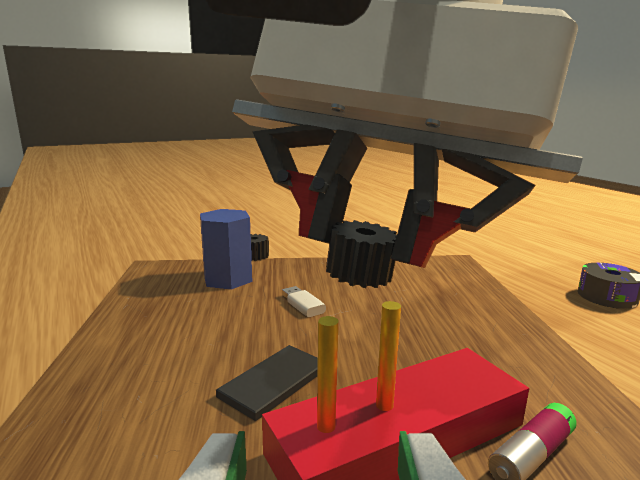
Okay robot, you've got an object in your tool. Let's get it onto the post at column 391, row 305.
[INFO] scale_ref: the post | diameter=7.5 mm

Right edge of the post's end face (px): [401, 306]
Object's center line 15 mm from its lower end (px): [364, 237]
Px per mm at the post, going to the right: 2.6
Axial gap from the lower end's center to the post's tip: 12.0 mm
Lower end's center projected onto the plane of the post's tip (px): [357, 300]
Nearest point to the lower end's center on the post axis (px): [393, 277]

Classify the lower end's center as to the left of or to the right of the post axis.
Left

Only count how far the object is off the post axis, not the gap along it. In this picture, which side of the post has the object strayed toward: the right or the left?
It has strayed toward the left.

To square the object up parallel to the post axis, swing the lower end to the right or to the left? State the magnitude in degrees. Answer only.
Right, 6 degrees

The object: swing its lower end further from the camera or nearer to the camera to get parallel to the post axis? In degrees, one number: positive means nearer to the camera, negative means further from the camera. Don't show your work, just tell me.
+1

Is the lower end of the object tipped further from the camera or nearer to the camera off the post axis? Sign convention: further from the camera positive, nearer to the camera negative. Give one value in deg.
+1

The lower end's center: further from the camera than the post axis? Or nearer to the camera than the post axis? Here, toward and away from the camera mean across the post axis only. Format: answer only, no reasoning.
Further

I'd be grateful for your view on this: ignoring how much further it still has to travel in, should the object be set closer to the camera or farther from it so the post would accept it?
closer
